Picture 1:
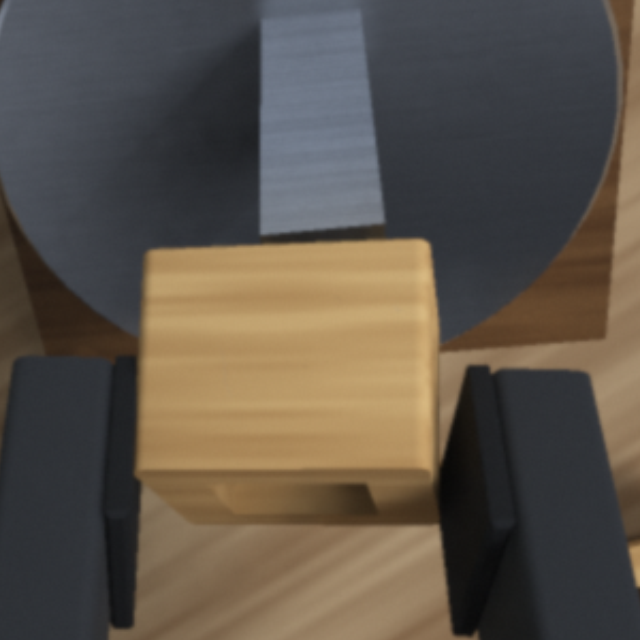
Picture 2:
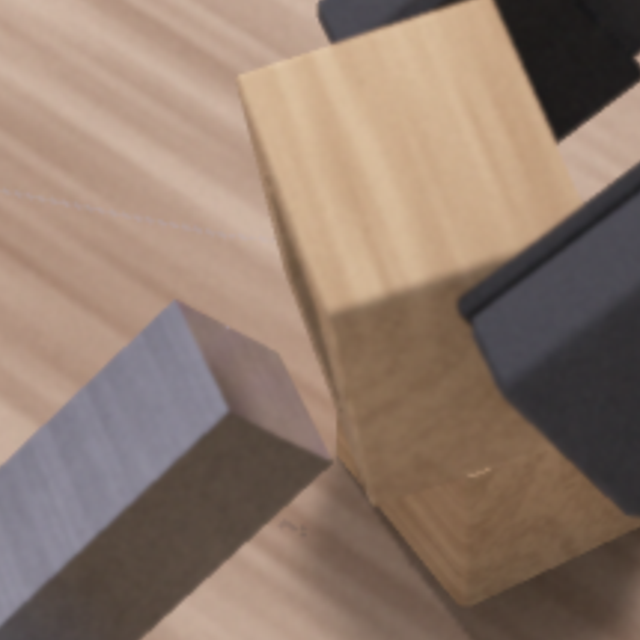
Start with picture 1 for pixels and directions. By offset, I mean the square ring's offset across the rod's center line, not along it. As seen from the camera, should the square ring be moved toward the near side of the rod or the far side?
far

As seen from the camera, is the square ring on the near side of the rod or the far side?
near

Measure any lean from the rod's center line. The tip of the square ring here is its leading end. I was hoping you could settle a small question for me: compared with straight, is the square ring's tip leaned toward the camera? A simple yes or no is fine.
Yes

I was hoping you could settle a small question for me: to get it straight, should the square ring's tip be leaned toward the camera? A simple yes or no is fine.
No

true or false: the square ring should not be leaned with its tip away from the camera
false

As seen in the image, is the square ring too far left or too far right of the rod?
Too far left

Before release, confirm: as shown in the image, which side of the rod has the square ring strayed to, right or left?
Left

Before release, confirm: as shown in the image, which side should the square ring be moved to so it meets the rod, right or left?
Right

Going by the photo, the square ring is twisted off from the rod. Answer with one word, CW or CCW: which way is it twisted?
CCW

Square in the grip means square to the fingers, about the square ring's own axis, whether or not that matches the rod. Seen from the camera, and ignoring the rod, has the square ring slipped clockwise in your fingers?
No

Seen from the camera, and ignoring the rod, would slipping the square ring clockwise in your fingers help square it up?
Yes

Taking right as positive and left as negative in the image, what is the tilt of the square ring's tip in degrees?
3°

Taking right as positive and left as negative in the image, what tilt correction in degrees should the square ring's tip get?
-3°

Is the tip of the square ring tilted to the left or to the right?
The tip is tilted to the right.
